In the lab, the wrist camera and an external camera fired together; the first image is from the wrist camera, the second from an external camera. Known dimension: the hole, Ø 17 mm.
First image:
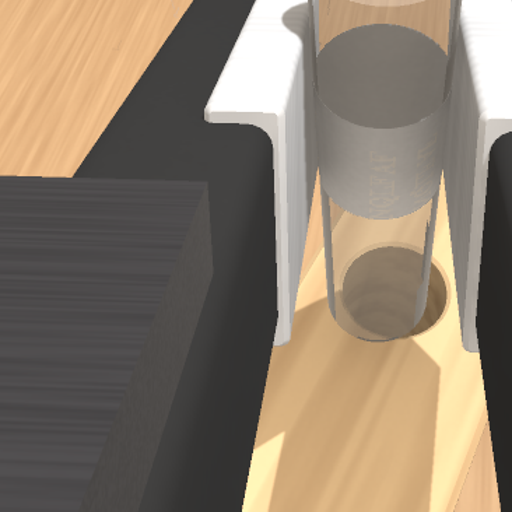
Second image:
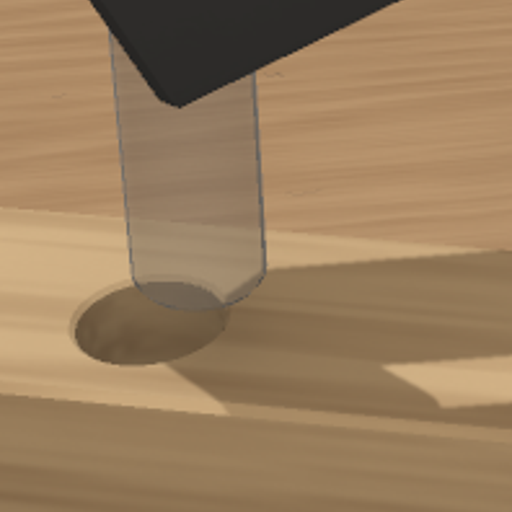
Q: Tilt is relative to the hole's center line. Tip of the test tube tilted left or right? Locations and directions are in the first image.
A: Right
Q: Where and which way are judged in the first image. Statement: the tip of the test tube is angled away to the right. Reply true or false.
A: true
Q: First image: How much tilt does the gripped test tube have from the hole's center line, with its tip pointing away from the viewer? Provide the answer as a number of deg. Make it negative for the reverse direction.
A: 5
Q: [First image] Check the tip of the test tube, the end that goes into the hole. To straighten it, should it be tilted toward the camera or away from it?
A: Toward the camera
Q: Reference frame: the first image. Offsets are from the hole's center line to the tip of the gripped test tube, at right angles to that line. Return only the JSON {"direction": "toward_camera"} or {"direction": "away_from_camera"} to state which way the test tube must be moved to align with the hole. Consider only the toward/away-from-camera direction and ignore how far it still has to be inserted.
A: {"direction": "away_from_camera"}
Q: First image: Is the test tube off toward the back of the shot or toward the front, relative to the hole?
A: Toward the front
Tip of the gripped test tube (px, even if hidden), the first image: (377, 298)
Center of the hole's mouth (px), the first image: (395, 288)
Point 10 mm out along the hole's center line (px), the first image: (400, 252)
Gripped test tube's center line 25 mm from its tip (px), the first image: (379, 207)
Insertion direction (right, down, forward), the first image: [-0.05, 0.70, 0.71]
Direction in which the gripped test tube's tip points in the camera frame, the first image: [0.01, 0.65, 0.76]
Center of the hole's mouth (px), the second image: (150, 318)
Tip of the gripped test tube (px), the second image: (199, 275)
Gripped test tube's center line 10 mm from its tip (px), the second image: (194, 201)
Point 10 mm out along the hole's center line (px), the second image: (136, 244)
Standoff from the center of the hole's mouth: 7.0 mm
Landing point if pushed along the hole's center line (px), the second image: (208, 327)
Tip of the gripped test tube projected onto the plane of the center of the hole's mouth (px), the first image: (373, 322)
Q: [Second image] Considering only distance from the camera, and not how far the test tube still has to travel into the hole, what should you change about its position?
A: Move it farther from the camera
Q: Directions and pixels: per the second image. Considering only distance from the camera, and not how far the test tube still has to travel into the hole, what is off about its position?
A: It is too close to the camera
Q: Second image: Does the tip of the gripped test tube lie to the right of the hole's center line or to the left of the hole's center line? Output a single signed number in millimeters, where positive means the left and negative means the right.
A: -6.2
